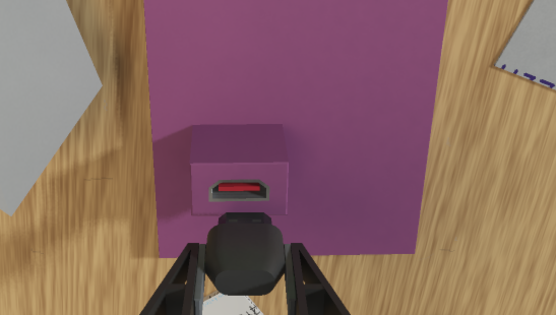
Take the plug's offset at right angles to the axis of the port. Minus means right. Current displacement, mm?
-1.2 mm
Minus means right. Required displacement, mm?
1.2 mm
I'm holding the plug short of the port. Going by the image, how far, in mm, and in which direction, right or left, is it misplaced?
1.2 mm, right
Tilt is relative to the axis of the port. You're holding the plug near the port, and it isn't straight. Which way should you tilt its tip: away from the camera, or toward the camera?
toward
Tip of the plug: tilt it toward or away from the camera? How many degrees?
Toward, 3°
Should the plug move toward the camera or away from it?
toward
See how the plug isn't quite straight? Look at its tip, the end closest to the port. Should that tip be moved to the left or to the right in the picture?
Left
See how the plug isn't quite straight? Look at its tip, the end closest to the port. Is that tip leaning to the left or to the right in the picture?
Right
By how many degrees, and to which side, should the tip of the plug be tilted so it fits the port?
2° to the left
